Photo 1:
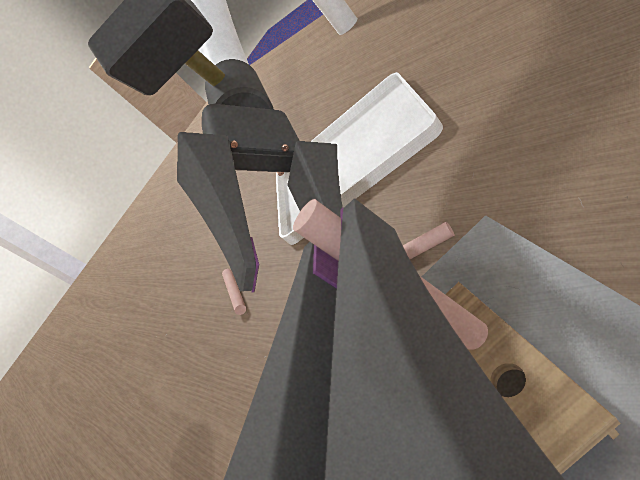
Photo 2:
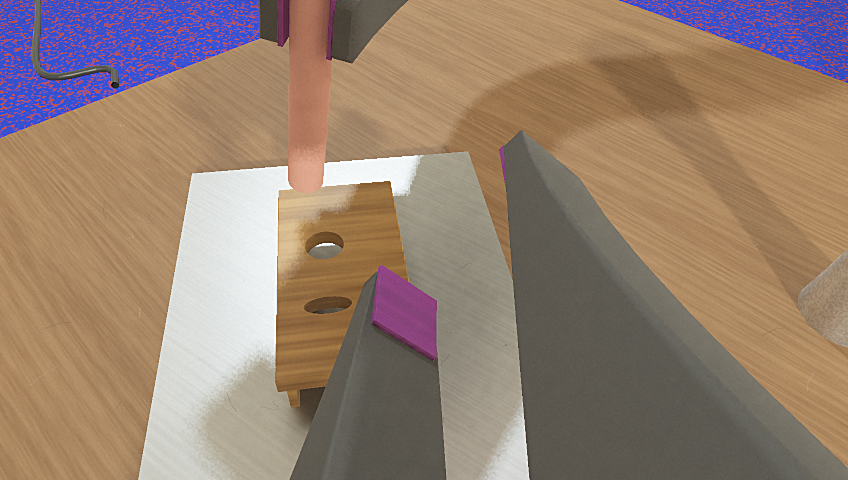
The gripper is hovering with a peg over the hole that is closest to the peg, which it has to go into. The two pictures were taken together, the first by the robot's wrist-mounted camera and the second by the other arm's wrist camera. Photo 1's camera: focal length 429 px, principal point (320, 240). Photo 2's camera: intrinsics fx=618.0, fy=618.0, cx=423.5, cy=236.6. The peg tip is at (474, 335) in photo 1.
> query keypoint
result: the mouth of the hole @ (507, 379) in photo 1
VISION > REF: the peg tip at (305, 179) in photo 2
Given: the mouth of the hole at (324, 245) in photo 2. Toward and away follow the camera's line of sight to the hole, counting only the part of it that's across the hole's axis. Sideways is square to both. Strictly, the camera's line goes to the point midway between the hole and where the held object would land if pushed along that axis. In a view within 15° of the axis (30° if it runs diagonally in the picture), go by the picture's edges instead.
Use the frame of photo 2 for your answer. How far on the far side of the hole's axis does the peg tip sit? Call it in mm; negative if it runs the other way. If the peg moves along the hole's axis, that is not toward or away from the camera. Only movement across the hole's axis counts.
-1.6
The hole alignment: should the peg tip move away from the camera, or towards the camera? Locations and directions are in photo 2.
away
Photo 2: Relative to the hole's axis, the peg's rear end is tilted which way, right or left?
right
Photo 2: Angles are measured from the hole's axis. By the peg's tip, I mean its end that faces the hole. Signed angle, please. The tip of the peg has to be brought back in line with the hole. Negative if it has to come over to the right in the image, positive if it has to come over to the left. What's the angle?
-7.3°
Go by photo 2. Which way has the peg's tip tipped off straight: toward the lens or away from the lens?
Away from the lens, by 9.5°.
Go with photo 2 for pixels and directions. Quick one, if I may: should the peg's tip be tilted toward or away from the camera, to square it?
Toward
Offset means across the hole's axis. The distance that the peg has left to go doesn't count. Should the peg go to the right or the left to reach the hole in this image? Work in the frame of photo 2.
The right
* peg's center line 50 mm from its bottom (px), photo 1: (379, 267)
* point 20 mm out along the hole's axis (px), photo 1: (486, 359)
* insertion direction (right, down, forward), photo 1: [0.64, 0.57, 0.51]
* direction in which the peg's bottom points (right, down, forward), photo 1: [0.77, 0.53, 0.36]
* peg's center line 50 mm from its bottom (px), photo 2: (310, 55)
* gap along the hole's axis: 33.2 mm
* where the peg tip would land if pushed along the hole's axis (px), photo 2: (316, 249)
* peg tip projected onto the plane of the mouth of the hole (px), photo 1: (510, 371)
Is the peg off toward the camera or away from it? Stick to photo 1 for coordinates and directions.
away
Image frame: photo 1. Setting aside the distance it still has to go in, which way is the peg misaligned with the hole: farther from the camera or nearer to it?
Farther
